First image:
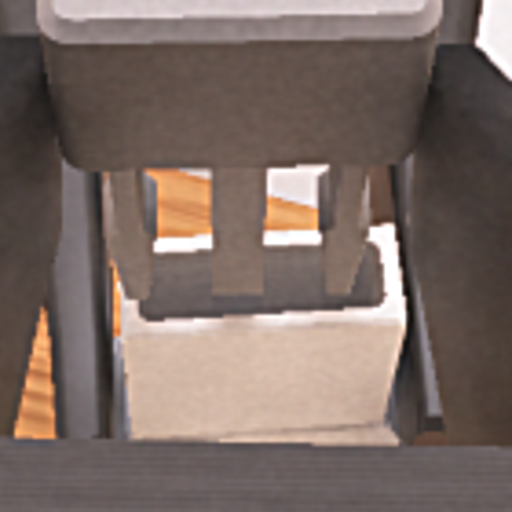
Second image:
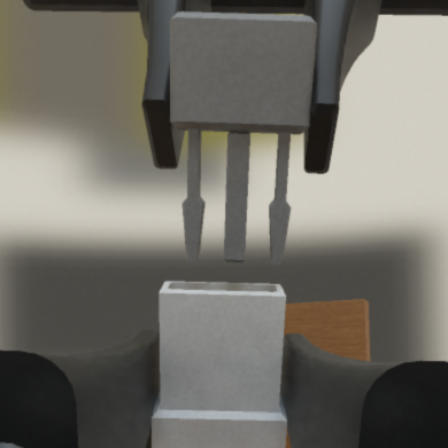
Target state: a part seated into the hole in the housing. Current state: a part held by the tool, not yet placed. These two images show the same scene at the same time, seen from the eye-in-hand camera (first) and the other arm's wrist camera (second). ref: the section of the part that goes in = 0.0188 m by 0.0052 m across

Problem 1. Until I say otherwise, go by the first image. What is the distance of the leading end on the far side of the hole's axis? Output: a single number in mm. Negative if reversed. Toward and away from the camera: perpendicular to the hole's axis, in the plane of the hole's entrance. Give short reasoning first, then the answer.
The first image: leading end at (236,265), hole at (260,279)
The second image: leading end at (234,260), hole at (222,287)
Let g be the gap along the axis, d the offset away from the first image's camera, and s the offset to the right in the first image
s ≈ -1.9 mm
In the first image it looks 1.0 mm out along the axis: 0.41 g + 0.91 d + 0.02 s = 1.0
In the second image it looks 4.9 mm out along the axis: 0.98 g - 0.22 d + 0.02 s = 4.9
Solving: g = 4.8 mm, d = -1.0 mm
So: -1.0
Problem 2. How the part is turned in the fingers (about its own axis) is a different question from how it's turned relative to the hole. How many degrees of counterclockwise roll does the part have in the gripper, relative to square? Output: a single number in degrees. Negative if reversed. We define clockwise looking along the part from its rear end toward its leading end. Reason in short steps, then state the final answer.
Across its leading end, its midline runs from (124,268) to (348,263)
Square in the fingers, that would run from (125,263) to (348,267)
So it's rolled about 3° counterclockwise
So: 3
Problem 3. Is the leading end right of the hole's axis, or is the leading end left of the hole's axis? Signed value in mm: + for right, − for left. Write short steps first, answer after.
Leading end at (236,265), hole at (260,279)
Gap along the axis ≈ 4.9 mm
Pushed straight in, it lands at (236,292)
Its miss has a component of 24.0 px left
Scale that way ≈ 12.76 px/mm
Offset = 24.0 / 12.76 = 1.9 mm
So: -1.9
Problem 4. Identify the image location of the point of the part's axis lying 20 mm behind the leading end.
(238,134)
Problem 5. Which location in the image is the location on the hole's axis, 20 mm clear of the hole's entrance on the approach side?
(267,159)
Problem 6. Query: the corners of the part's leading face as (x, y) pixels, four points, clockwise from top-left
(125,237), (346,232), (350,294), (124,299)
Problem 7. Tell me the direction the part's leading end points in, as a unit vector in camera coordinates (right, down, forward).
[-0.01, 0.55, 0.84]
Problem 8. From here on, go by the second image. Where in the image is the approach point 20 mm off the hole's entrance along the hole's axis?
(225,172)
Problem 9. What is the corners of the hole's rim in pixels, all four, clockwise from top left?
(170,282), (275,285), (278,292), (167,289)
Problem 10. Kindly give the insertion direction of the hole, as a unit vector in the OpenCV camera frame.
[-0.03, 0.95, 0.30]
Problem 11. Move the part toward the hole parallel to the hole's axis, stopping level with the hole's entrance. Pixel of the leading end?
(233,286)
